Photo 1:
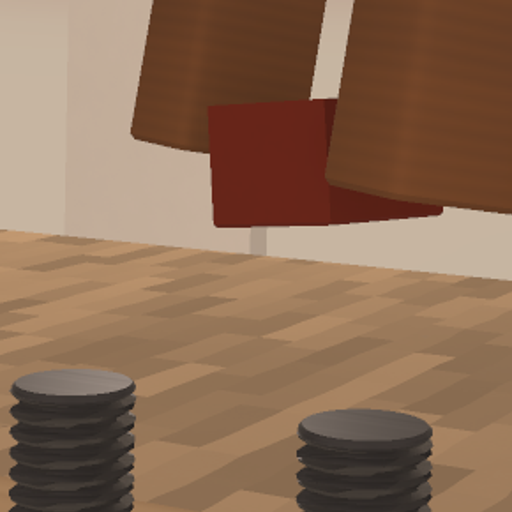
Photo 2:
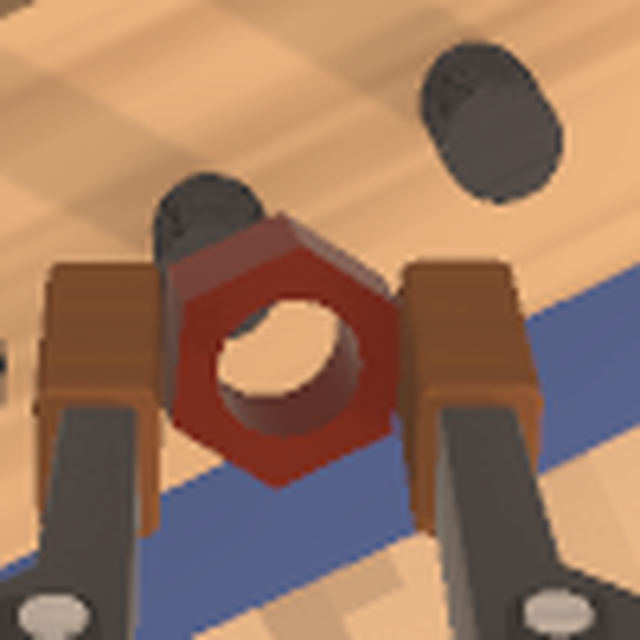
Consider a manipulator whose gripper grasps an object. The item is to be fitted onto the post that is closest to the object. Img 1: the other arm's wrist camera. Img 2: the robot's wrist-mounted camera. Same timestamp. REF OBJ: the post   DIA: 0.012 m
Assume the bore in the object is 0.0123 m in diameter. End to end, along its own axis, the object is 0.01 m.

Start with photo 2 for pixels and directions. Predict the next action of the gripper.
Swing the object's rear end 6 deg left, pivoting on its leading end. Shift the object 3.9 mm left and 1.2 mm away from the camera. Then slide it straight on.
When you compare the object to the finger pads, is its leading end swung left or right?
Left
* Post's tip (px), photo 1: (365, 424)
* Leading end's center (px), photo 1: (326, 218)
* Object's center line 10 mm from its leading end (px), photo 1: (320, 103)
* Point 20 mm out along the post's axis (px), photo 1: (369, 190)
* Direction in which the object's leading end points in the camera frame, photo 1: [0.05, 1.00, -0.07]
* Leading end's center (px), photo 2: (268, 330)
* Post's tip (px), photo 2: (218, 285)
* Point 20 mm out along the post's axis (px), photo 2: (228, 360)
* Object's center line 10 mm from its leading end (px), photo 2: (289, 369)
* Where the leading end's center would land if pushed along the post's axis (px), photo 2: (256, 267)
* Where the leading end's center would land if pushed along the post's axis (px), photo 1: (322, 418)
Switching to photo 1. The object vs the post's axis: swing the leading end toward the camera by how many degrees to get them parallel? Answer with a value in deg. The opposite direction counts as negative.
-5
